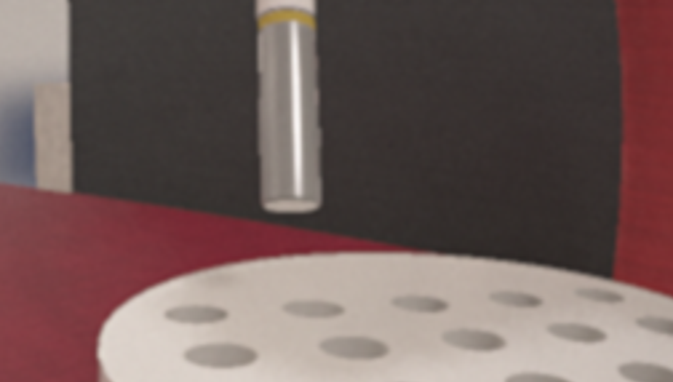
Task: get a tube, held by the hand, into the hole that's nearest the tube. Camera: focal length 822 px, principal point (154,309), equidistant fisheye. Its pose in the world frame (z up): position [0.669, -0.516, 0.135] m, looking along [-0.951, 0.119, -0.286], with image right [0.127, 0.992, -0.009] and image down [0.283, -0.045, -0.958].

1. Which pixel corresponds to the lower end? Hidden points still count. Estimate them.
(290,206)

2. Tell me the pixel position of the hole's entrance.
(313,308)

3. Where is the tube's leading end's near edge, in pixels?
(290,200)

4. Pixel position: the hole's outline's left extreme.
(281,307)

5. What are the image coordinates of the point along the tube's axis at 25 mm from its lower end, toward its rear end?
(289,123)

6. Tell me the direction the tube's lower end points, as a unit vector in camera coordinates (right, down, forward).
[-0.02, 1.00, -0.08]

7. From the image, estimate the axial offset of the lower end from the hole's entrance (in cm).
3.24

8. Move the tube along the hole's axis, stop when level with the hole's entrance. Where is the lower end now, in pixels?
(287,313)

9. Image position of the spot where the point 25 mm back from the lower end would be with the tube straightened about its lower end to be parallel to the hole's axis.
(292,120)

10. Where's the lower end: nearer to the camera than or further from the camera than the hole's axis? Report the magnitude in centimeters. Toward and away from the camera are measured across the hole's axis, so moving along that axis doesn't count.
Unclear from this view: somewhere between 1.40 cm nearer and 0.10 cm nearer. A closer look or another angle would help.

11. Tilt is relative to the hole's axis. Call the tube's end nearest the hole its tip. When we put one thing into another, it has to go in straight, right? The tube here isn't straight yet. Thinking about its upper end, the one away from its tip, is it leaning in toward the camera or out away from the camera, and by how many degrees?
Out away from the camera, 21 degrees.

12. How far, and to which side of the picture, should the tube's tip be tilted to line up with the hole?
2° to the left

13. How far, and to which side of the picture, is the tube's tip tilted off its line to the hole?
2° to the right

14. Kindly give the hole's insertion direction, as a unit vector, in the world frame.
[0.00, 0.00, -1.00]

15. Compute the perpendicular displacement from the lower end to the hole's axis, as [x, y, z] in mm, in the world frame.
[-3.3, 9.2, 0.0]

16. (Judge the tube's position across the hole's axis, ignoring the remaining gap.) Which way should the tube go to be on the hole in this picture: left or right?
right

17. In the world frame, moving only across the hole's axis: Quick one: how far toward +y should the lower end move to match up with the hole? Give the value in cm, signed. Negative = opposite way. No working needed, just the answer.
0.92

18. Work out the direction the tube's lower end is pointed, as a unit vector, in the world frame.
[0.36, -0.07, -0.93]

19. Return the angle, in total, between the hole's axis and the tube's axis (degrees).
21

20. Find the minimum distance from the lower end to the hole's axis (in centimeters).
0.97
